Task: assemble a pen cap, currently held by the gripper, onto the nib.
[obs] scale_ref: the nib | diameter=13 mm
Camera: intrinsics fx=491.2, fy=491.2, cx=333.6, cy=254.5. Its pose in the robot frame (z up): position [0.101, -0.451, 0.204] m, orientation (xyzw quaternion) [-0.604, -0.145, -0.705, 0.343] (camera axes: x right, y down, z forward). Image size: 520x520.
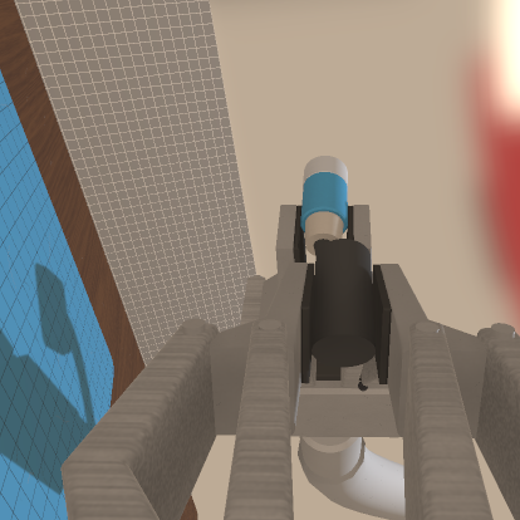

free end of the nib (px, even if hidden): [323, 260]
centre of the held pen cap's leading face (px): [343, 256]
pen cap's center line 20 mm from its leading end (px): [343, 309]
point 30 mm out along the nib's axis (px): [320, 342]
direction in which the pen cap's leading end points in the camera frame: [0.01, -0.75, 0.66]
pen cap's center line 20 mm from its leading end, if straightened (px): [343, 309]
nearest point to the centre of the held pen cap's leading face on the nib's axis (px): [323, 261]
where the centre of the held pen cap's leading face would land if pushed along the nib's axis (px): [343, 255]

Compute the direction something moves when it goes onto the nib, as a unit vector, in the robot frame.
[0.00, 0.95, 0.32]

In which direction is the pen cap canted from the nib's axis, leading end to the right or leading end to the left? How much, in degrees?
0°

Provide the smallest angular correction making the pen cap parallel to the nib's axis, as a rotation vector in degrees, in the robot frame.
[0, 0, 0]

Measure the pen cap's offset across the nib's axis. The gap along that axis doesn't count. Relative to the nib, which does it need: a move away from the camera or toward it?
away

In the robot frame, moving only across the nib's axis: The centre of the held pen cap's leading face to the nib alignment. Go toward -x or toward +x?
+x
